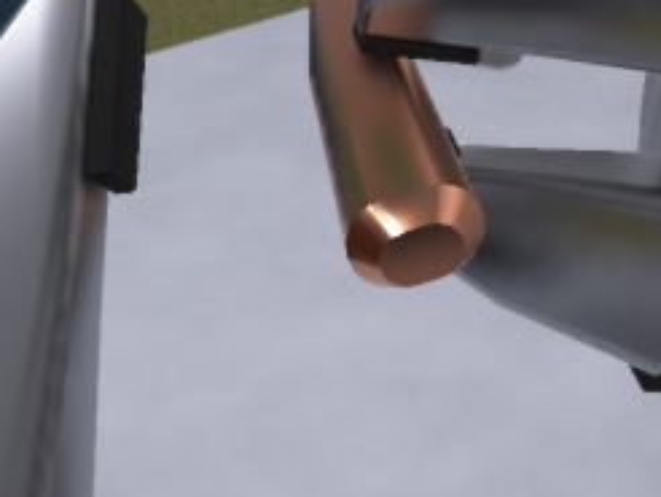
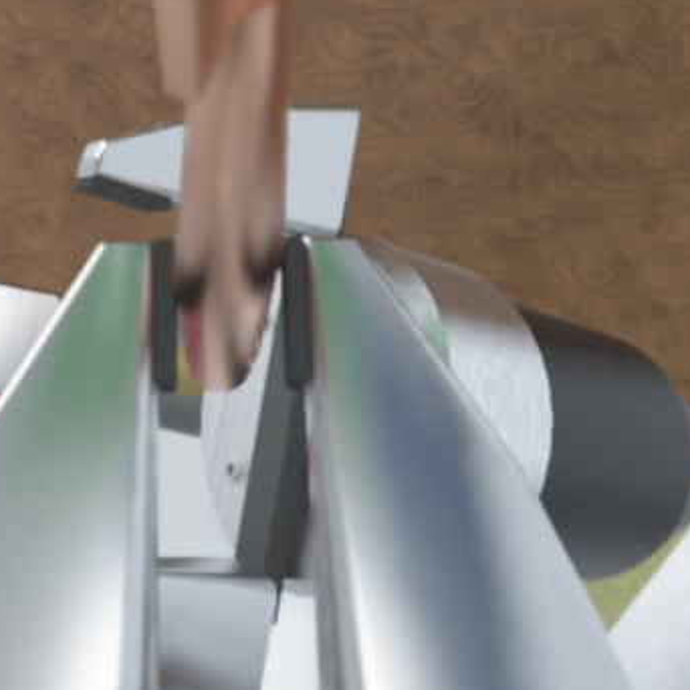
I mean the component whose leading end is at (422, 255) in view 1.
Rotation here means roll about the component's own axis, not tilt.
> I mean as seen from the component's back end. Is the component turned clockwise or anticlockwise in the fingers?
Clockwise

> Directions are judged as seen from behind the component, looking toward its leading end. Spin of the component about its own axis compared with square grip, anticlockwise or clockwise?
Clockwise

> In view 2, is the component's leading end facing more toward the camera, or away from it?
Away

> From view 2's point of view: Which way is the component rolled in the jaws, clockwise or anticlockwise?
Clockwise

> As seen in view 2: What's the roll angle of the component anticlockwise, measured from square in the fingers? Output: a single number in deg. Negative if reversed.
-23.6
